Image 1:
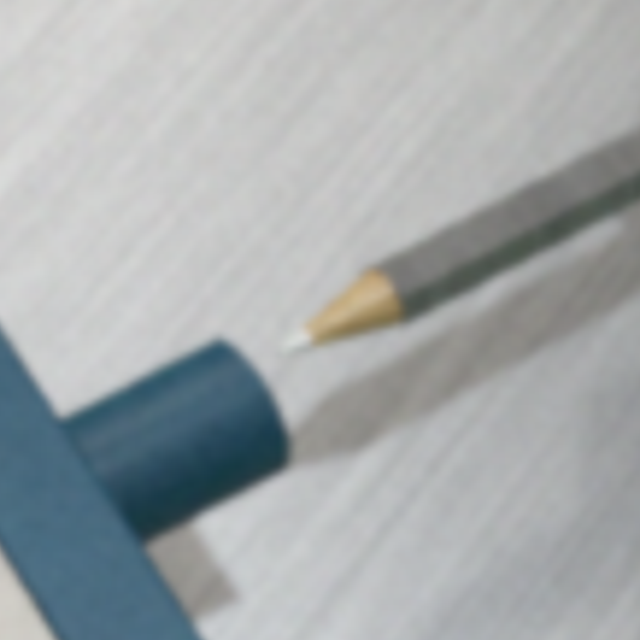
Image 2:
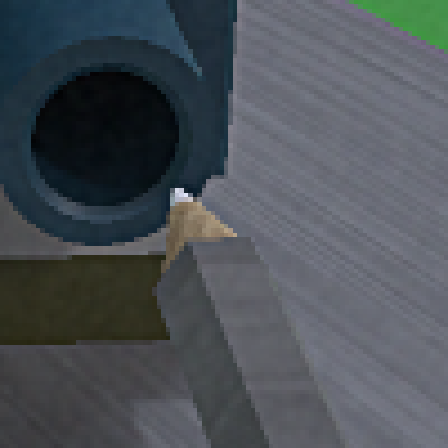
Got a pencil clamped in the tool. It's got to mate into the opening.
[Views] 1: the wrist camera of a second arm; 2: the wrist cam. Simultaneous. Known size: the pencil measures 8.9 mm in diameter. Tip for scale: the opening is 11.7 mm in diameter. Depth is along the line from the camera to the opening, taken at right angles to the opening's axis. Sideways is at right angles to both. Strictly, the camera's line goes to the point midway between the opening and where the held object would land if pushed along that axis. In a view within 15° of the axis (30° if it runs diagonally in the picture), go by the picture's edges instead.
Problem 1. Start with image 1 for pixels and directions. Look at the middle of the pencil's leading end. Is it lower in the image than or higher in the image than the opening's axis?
Higher
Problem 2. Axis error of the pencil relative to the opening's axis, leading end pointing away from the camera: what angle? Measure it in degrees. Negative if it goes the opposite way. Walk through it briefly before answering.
Leading end at (279, 352)
50 mm back along its center line: (603, 182)
If it were straight, that would be at (611, 179)
The difference has a component of 9.0 px away from the camera
At about 4.11 px/mm, that's 9.0 / 4.11 = 2.2 mm
Its tail end leans asin(2.2 / 50) = 3° that way, so its leading end points toward the camera
So: -3
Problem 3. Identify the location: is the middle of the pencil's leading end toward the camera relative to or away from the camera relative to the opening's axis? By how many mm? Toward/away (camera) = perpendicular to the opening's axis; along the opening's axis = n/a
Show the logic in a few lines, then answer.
Image 1: leading end at (279, 352), opening at (248, 405)
Image 2: leading end at (177, 193), opening at (106, 143)
Let g be the gap along the axis, d the offset away from image 1's camera, and s the offset downward in image 1
s ≈ -3.9 mm
In image 1 it looks 6.2 mm out along the axis: 0.94 g - 0.35 d = 6.2
In image 2 it looks 5.4 mm out along the axis: 0.4 g + 0.91 d - 0.04 s = 5.4
Solving: g = 7.5 mm, d = 2.5 mm
So: 2.5 mm away
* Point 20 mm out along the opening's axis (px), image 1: (387, 332)
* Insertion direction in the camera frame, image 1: [-0.87, 0.43, -0.24]
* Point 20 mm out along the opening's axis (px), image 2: (144, 249)
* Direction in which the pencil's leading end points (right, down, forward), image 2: [-0.04, -0.49, 0.87]
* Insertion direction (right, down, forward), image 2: [-0.02, -0.46, 0.89]
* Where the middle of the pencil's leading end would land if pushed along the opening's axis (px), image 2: (162, 155)
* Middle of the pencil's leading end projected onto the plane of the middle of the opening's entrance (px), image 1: (226, 380)
